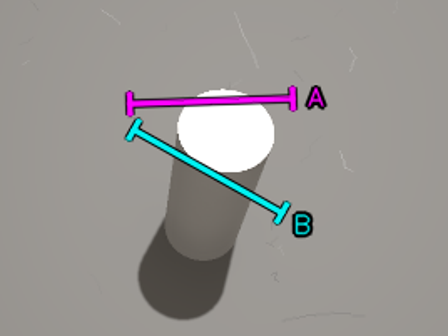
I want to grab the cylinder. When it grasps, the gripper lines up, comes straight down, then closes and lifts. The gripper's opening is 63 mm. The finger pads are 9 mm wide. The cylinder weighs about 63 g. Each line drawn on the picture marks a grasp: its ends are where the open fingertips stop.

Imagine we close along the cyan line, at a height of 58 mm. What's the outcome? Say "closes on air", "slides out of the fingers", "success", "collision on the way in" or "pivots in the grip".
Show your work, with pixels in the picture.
Open fingertips: (133, 129) and (281, 212)
Way in: clear.
The fingers overlap it by 26 mm from their tips.
Width at the pads: 32 mm
Once gripped, the pads press on it head-on.
Weight: about 63 g
Center of mass: (211, 184), 4 mm horizontally from the middle of where it's gripped
The pads can hold that.
Answer: success
